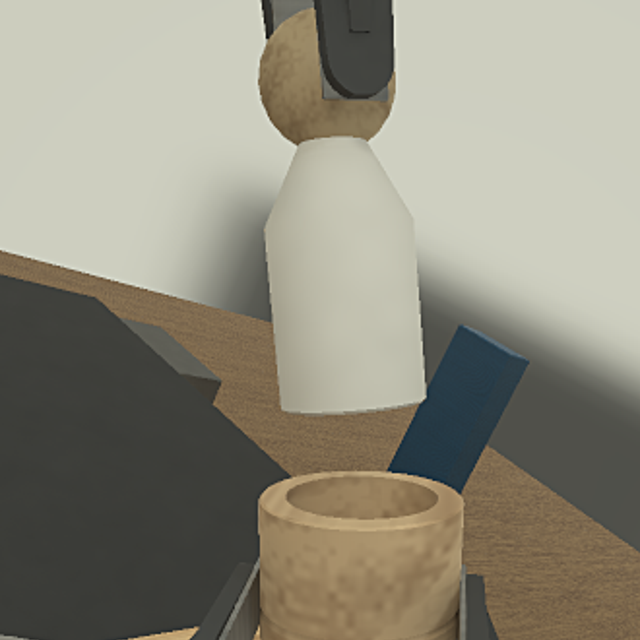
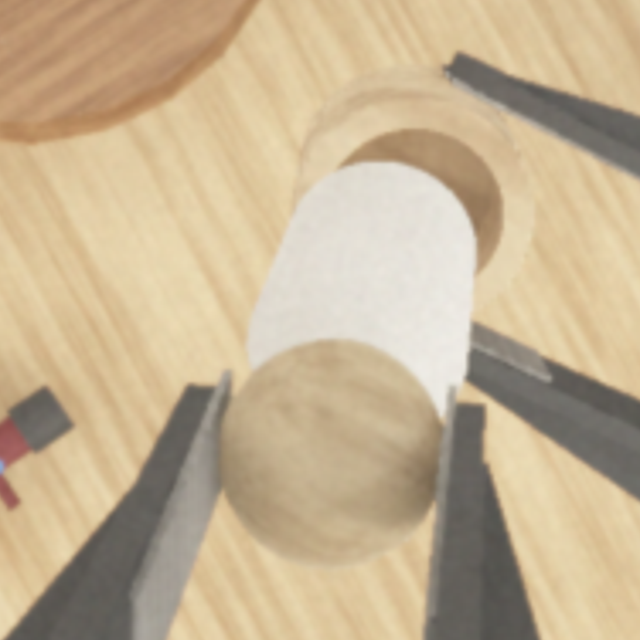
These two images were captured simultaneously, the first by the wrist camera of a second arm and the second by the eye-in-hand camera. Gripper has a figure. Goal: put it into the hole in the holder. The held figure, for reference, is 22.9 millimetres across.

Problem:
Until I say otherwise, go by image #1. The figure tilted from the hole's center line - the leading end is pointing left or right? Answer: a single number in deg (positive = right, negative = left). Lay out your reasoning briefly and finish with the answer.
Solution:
Leading end at [354, 405]
30 mm back along its center line: [338, 211]
If it were straight, that would be at [357, 209]
The difference has a component of 20.0 px left
At about 6.6 px/mm, that's 20.0 / 6.6 = 3.0 mm
Its back end leans asin(3.0 / 30) = 6° that way, so its leading end points right
Final answer: 6
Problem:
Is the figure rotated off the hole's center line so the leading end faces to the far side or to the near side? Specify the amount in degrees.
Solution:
4 deg to the near side
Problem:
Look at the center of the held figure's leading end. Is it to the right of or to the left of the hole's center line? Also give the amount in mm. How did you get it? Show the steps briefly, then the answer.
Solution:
Leading end at [354, 405], hole at [362, 495]
Gap along the axis ≈ 13.6 mm
Pushed straight in, it lands at [352, 488]
Its miss has a component of 9.9 px left
Scale that way ≈ 6.3 px/mm
Offset = 9.9 / 6.3 = 1.6 mm
Final answer: 1.6 mm left
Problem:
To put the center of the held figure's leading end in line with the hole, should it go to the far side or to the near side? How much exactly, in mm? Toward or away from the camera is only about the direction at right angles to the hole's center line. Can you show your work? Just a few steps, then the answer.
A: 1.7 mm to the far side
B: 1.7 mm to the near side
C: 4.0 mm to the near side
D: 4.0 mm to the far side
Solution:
Image #1: leading end at [354, 405], hole at [362, 495]
Image #2: leading end at [381, 249], hole at [413, 216]
Let g be the gap along the axis, d the offset away from image #1's camera, and s the offset to the right in image #1
s ≈ -1.6 mm
In image #1 it looks 14.2 mm out along the axis: 0.96 g + 0.28 d = 14.2
In image #2 it looks -4.3 mm across the axis (right is positive): -0.88 d + 0.48 s = -4.3
Solving: g = 13.6 mm, d = 4.0 mm
Final answer: C
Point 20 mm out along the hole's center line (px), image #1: [365, 369]
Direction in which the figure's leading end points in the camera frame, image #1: [0.07, 0.99, 0.14]
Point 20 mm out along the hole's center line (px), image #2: [418, 266]
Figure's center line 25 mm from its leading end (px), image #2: [359, 338]
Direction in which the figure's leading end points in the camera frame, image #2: [0.07, -0.30, 0.95]
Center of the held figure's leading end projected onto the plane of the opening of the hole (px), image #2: [380, 216]
